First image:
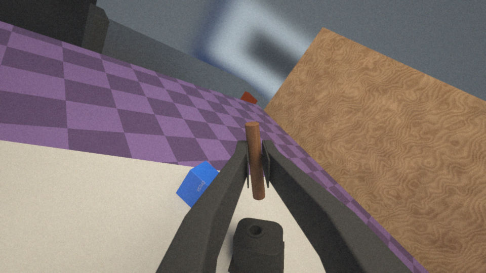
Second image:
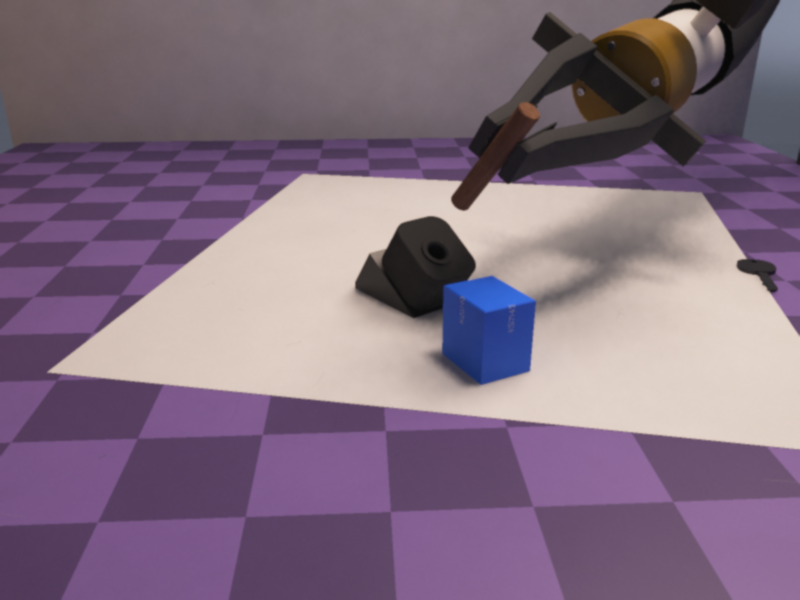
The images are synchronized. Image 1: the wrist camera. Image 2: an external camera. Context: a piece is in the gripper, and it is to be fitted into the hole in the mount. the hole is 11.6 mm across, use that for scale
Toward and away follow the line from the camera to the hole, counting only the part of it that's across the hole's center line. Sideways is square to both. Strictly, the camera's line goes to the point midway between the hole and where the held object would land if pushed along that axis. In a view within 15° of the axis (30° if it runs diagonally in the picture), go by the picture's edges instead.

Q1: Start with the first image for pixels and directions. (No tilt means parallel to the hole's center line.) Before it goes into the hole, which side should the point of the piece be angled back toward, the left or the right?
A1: It should be angled back toward the left.

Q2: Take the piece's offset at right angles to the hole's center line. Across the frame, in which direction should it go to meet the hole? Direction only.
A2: left

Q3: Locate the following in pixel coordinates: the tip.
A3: (259, 196)

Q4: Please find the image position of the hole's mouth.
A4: (255, 229)

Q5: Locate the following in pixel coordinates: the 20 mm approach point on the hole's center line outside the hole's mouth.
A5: (255, 212)

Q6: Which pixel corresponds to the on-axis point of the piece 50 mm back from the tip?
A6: (253, 145)

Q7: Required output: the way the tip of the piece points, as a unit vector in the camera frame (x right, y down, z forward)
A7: [0.11, 0.94, 0.32]

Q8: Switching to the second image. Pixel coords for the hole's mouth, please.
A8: (437, 250)

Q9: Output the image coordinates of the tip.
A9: (459, 202)

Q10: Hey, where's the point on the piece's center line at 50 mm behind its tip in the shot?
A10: (508, 138)

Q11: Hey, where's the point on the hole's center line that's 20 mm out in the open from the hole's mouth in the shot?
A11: (451, 227)

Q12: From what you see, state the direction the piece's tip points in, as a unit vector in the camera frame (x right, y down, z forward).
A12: [-0.41, 0.50, 0.76]

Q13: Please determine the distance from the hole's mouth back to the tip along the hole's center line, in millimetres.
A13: 37 mm

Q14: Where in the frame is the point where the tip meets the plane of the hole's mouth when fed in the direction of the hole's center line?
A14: (433, 247)

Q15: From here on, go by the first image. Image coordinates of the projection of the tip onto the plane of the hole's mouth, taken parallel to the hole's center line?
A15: (258, 228)

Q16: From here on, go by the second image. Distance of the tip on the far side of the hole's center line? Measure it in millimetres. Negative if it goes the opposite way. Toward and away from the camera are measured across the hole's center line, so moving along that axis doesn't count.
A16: +1
